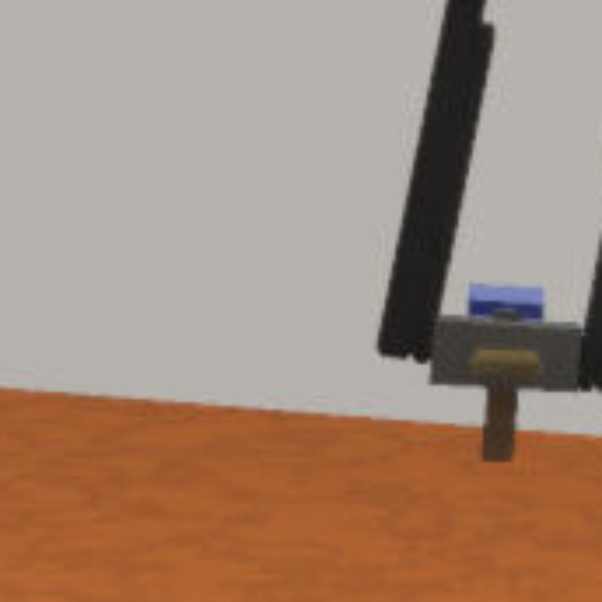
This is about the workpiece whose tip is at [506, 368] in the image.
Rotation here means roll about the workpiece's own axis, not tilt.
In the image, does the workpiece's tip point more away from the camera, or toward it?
toward
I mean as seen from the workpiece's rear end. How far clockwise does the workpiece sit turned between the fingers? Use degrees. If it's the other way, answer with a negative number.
6
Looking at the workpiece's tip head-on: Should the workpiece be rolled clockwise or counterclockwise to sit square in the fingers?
clockwise
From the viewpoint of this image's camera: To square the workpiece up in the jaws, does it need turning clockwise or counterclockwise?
clockwise
